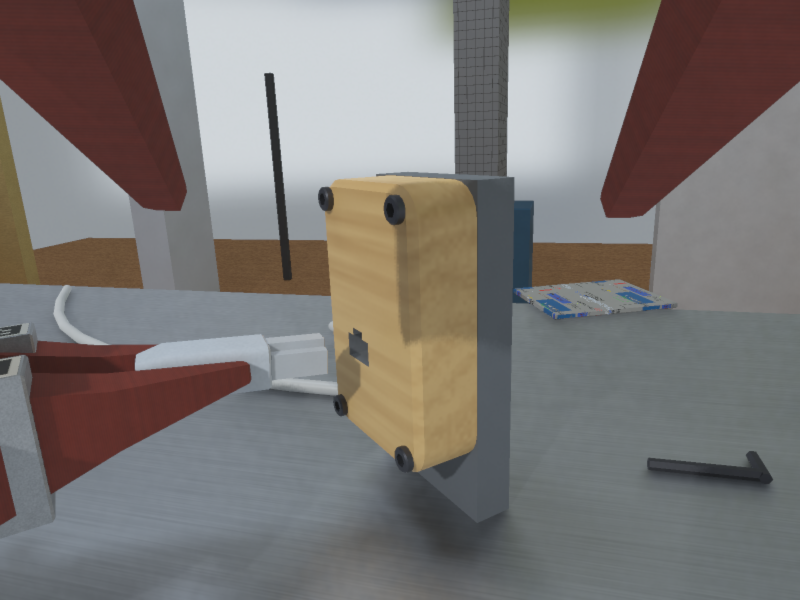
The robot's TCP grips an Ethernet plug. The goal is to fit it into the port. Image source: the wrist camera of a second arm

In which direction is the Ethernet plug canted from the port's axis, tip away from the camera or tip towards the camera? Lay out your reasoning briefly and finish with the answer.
If it were straight, the Ethernet plug would be seen about 69° from end-on
It's seen about 76° from end-on
Its back end leans 76 - 69 = 7° away from the camera, so its tip points towards the camera
=> towards

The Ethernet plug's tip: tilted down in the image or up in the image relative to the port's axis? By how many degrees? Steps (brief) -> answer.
Tip at (322,354)
10 mm back along its center line: (286,358)
If it were straight, that would be at (287,363)
The difference has a component of 4.6 px up in the image
At about 3.77 px/mm, that's 4.6 / 3.77 = 1.2 mm
Its back end leans asin(1.2 / 10) = 7° that way, so its tip points down in the image
=> down, 7°

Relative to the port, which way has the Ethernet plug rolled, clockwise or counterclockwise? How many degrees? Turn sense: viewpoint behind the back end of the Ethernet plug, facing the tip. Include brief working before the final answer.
Across its tip, its midline runs from (322,339) to (322,369)
Matched to the port, that would run from (322,339) to (322,369)
So it's rolled about 0°
=> 0°
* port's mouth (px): (358,349)
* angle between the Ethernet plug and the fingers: 10°
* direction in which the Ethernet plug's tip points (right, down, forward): [0.93, -0.07, 0.37]
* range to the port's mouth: 16.5 cm
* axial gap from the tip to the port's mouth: 11.8 mm
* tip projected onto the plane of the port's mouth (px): (361,345)
